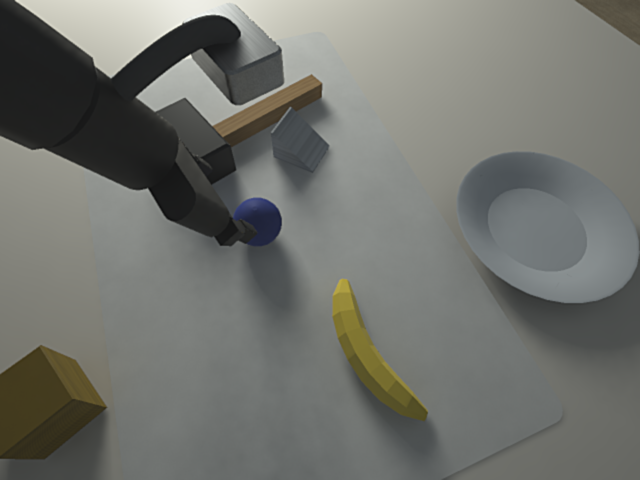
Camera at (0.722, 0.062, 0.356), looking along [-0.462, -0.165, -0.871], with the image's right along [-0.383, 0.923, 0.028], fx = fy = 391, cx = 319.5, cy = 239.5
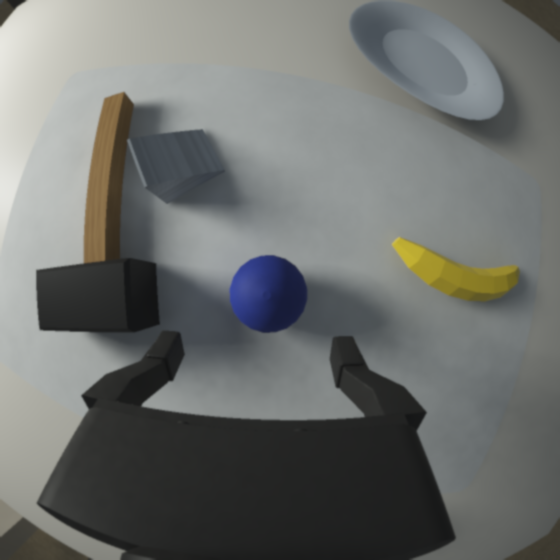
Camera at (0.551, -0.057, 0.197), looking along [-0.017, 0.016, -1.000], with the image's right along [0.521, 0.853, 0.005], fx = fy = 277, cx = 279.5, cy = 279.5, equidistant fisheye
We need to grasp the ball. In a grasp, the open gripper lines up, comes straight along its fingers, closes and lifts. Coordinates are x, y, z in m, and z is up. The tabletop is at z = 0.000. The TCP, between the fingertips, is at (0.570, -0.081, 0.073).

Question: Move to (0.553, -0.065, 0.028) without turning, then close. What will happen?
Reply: It's held firmly, and lifts cleanly.

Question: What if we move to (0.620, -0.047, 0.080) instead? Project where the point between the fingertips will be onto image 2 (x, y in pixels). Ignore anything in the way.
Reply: (373, 399)

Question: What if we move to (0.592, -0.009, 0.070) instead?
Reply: (405, 305)

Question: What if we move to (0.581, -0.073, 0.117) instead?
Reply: (285, 397)

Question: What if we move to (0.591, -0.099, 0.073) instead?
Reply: (247, 402)
